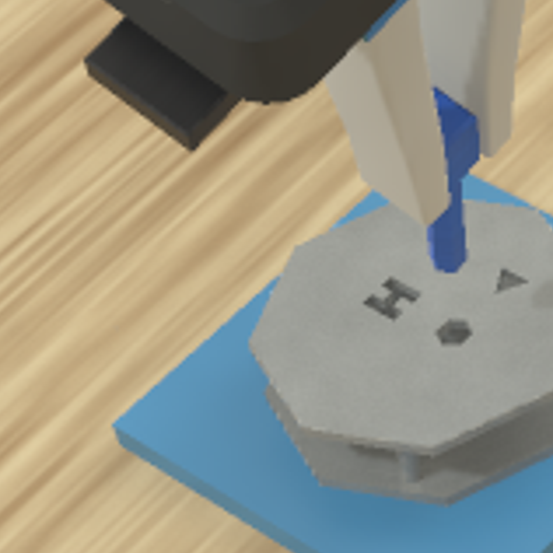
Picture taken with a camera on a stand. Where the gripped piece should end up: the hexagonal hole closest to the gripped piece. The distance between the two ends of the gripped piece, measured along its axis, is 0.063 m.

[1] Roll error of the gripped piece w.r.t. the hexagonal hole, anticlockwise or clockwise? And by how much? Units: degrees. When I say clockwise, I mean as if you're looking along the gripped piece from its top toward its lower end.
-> Can't tell exactly from this view: somewhere between 7 degrees clockwise and 25 degrees anticlockwise. I'd look again from closer, or from another side.
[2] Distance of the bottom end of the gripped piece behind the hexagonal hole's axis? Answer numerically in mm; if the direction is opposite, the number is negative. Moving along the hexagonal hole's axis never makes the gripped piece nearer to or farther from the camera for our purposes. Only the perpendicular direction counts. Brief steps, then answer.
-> Lower end at (448, 257), hexagonal hole at (454, 332)
Gap along the axis ≈ 26.9 mm
Pushed straight in, it lands at (467, 339)
Its miss has a component of 9.7 px toward the viewer
Scale that way ≈ 3.09 px/mm
Offset = 9.7 / 3.09 = 3.1 mm
Answer: -3.1
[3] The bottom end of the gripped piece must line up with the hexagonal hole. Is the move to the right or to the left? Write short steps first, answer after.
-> Lower end at (448, 257), hexagonal hole at (454, 332)
Gap along the axis ≈ 26.9 mm
Pushed straight in, it lands at (467, 339)
Its miss has a component of 11.2 px to the right
Scale that way ≈ 4.28 px/mm
Offset = 11.2 / 4.28 = 2.6 mm
Answer: left
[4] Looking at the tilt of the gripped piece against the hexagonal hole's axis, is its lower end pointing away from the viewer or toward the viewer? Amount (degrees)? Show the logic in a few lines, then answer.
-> Lower end at (448, 257)
20 mm back along its center line: (444, 216)
If it were straight, that would be at (433, 192)
The difference has a component of 21.7 px toward the viewer
At about 3.17 px/mm, that's 21.7 / 3.17 = 6.8 mm
Its top leans asin(6.8 / 20) = 20° that way, so its lower end points away from the viewer
Answer: 20 degrees away
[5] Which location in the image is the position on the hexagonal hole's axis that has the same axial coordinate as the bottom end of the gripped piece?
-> (434, 250)
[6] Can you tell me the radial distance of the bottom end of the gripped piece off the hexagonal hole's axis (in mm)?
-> 4.1
